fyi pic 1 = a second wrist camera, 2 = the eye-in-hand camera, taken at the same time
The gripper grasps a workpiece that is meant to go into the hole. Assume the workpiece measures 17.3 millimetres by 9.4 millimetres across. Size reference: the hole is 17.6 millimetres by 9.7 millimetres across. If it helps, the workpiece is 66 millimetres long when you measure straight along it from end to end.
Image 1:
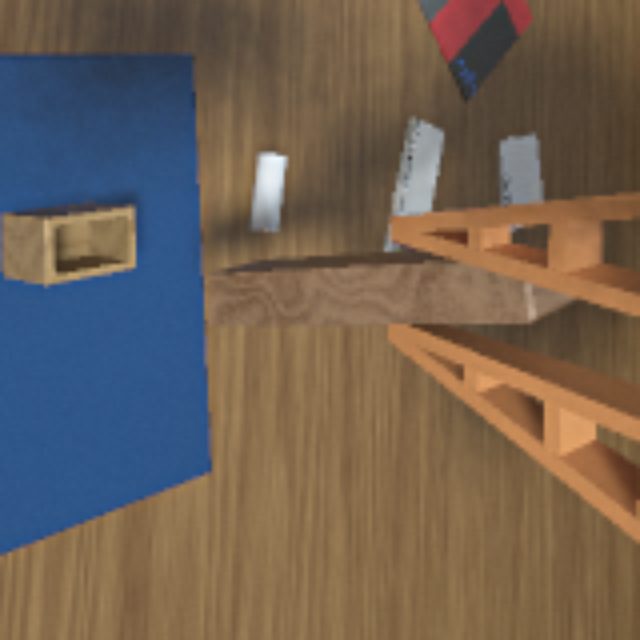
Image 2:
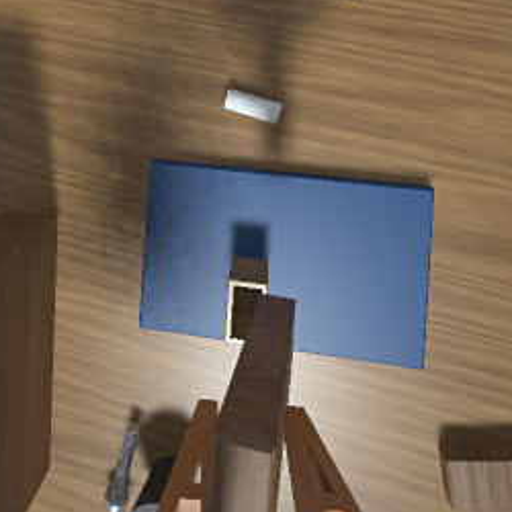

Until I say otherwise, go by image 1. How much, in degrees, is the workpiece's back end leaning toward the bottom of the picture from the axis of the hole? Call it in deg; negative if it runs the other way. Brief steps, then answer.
Tip at x=234, y=291
50 mm back along its center line: x=462, y=283
If it were straight, that would be at x=439, y=326
The difference has a component of 46.1 px toward the top of the picture
At about 6.52 px/mm, that's 46.1 / 6.52 = 7.1 mm
Its back end leans asin(7.1 / 50) = 8° that way, so its tip points toward the bottom of the picture
Answer: -8
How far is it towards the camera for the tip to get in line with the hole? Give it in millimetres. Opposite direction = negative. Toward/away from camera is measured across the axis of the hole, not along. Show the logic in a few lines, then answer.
Image 1: tip at x=234, y=291, hole at x=93, y=244
Image 2: tip at x=276, y=329, hole at x=246, y=313
Let g be the gap along the axis, d the offset away from image 1's camera, and s the offset downward in image 1
s ≈ 5.0 mm
In image 1 it looks 27.8 mm out along the axis: 0.53 g + 0.85 d - 0.02 s = 27.8
In image 2 it looks 2.5 mm out along the axis: 0.47 g - 0.85 d + 0.22 s = 2.5
Solving: g = 29.3 mm, d = 14.6 mm
Answer: 14.6
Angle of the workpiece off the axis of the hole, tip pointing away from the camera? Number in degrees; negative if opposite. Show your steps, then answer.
If it were straight, the workpiece would be seen about 40° from end-on
It's seen about 47° from end-on
Its back end leans 47 - 40 = 7° further from the camera, so its tip points nearer to the camera
Answer: -7
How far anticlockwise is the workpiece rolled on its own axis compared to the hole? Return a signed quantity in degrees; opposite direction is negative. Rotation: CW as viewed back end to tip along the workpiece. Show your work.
Across its tip, its midline runs from x=231, y=271 to x=236, y=312
Matched to the hole, that would run from x=231, y=271 to x=236, y=312
So it's rolled about 0°
Answer: 0
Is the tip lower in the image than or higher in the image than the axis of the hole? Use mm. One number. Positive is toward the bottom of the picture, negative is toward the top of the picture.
5.0
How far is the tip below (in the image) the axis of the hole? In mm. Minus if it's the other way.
5.0
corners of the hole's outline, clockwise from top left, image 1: x=53, y=226, x=128, y=215, x=130, y=261, x=55, y=275
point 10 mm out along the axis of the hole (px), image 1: x=120, y=247
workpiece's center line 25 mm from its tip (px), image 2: x=267, y=373
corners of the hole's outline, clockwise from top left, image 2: x=233, y=285, x=262, y=289, x=258, y=342, x=229, y=338
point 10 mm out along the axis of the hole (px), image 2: x=244, y=330
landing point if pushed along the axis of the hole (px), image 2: x=275, y=278
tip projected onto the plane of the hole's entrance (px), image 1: x=146, y=277
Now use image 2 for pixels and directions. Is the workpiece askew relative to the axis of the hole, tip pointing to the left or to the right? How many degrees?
right, 6 degrees
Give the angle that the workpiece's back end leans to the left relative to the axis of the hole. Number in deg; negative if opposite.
6
